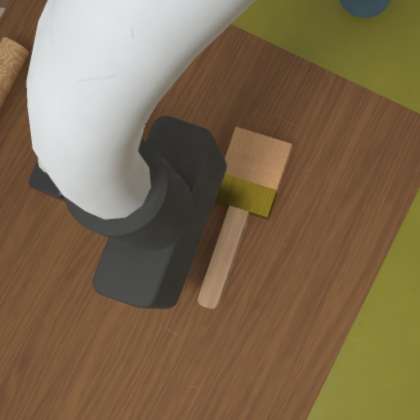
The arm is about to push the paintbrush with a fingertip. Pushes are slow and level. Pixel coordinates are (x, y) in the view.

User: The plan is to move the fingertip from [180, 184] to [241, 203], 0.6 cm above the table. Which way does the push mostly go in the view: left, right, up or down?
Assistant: right

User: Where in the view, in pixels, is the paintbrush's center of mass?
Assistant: [242, 203]

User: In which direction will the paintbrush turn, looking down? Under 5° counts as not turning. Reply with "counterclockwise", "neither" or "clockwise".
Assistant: neither
